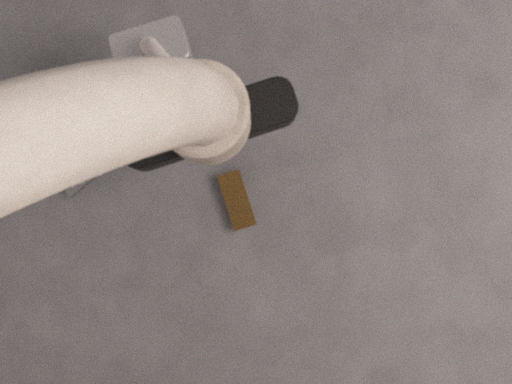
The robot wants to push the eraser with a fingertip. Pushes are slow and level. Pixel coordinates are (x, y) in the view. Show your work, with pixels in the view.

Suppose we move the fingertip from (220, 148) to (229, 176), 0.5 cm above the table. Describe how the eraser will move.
Center of mass: (236, 200)
The line of the push goes through the center of mass.
That leaves almost no lever to turn it.
Answer: It slides along with almost no turn.
